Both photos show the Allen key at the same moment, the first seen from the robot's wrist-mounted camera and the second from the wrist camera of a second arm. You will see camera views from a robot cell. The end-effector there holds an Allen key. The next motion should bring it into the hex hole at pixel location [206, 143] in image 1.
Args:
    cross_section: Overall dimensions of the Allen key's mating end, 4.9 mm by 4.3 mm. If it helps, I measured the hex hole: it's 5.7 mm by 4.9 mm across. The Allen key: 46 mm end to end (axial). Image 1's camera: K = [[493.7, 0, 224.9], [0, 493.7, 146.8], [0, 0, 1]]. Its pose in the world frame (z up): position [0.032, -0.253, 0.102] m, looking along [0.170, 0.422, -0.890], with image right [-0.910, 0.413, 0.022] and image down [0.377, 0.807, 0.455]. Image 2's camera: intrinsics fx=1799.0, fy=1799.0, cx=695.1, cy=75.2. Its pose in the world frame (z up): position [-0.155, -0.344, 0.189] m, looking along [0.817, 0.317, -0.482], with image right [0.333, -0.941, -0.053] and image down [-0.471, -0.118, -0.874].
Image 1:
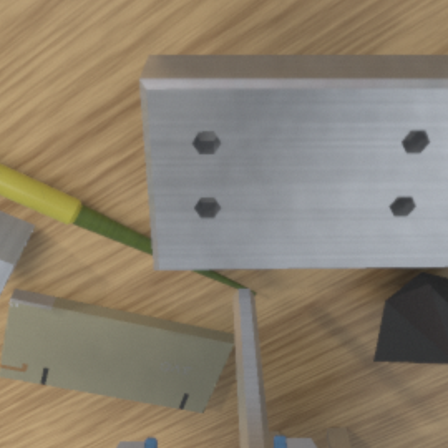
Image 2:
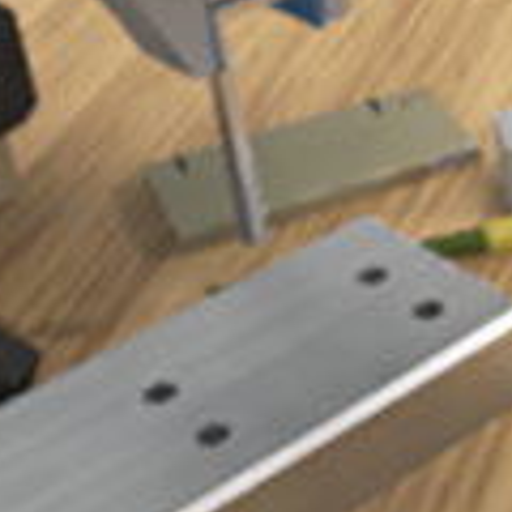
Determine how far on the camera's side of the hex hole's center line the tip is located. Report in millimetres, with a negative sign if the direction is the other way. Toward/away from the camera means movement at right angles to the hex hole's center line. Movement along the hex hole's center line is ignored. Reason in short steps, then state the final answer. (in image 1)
Image 1: tip at [243, 295], hex hole at [206, 143]
Image 2: tip at [255, 240], hex hole at [427, 310]
Let g be the gap along the axis, d the offset away from image 1's camera, and s the offset to the right in image 1
s ≈ 6.4 mm
In image 1 it looks 33.9 mm out along the axis: 0.45 g + 0.89 d - 0.07 s = 33.9
In image 2 it looks 16.7 mm out along the axis: 0.82 g + 0.47 d - 0.34 s = 16.7
Solving: g = 1.3 mm, d = 38.0 mm
Answer: -38.0
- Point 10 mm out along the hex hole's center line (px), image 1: [206, 168]
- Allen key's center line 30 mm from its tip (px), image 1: [253, 422]
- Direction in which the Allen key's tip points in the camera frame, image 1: [-0.02, -0.45, 0.89]
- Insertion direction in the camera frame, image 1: [-0.02, -0.45, 0.89]
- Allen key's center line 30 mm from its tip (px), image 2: [224, 89]
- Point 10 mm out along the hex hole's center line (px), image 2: [419, 259]
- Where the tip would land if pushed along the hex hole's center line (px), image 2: [256, 246]
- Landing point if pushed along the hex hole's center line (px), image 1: [243, 291]
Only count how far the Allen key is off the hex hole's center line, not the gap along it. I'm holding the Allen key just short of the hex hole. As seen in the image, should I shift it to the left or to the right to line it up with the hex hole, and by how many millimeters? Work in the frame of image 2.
To the right, 25.7 mm
